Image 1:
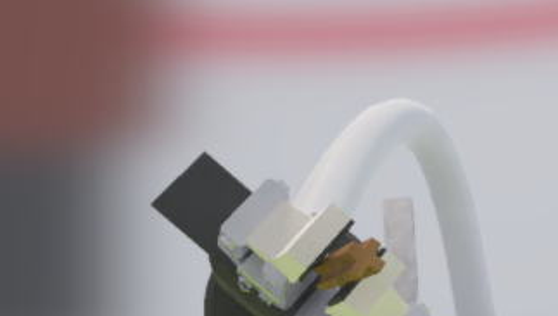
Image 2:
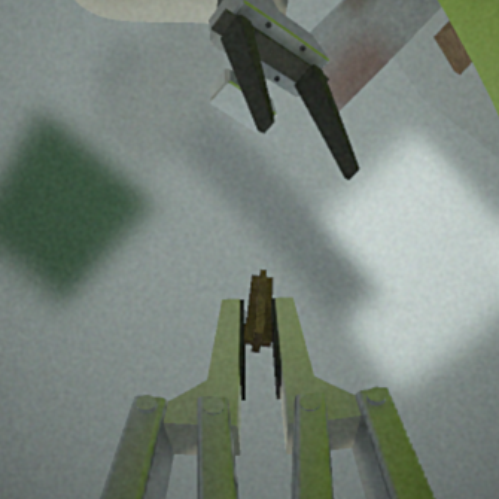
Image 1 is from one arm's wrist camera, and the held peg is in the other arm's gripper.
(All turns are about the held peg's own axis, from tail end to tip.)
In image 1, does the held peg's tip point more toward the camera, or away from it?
toward

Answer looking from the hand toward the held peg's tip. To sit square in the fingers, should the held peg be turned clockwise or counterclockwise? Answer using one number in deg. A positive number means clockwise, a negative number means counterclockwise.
-9

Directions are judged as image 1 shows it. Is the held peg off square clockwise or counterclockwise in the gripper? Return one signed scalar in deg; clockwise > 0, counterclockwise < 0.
-9
